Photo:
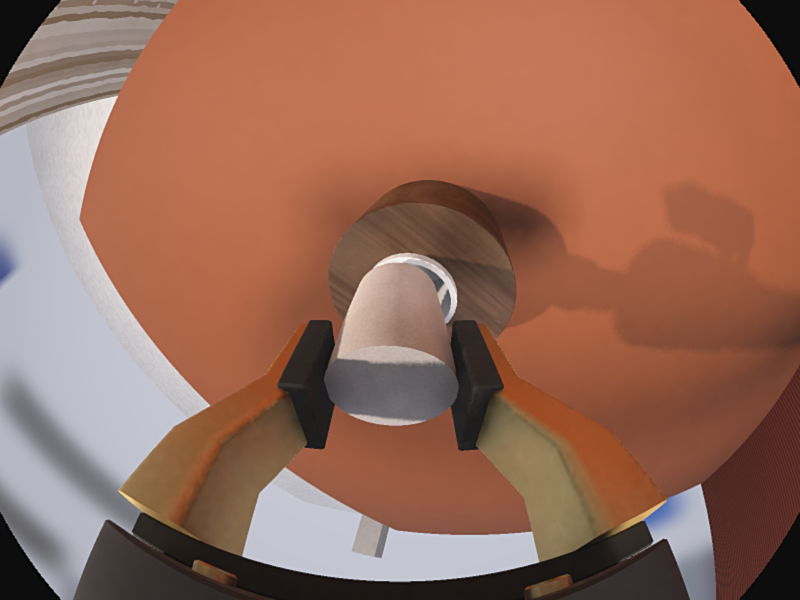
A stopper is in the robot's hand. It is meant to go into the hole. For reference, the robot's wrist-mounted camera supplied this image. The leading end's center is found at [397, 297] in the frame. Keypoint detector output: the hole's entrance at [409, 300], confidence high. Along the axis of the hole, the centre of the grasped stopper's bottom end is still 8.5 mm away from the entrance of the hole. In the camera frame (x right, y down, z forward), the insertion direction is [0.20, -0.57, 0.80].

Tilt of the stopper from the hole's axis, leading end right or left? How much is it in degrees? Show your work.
Leading end at [397, 297]
30 mm back along its center line: [393, 355]
If it were straight, that would be at [376, 353]
The difference has a component of 16.0 px right
At about 3.33 px/mm, that's 16.0 / 3.33 = 4.8 mm
Its tail end leans asin(4.8 / 30) = 9° that way, so its leading end points left
Answer: left, 9°
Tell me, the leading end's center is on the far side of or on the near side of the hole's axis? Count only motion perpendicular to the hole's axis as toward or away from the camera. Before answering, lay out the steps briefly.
Leading end at [397, 297], hole at [409, 300]
Gap along the axis ≈ 8.5 mm
Pushed straight in, it lands at [401, 285]
Its miss has a component of 11.1 px to the near side
Scale that way ≈ 1.98 px/mm
Offset = 11.1 / 1.98 = 5.6 mm
Answer: near side
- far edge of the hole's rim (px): [399, 329]
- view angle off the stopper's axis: 35°
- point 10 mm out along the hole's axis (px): [405, 314]
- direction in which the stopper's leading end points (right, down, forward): [0.03, -0.58, 0.81]
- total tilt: 9°
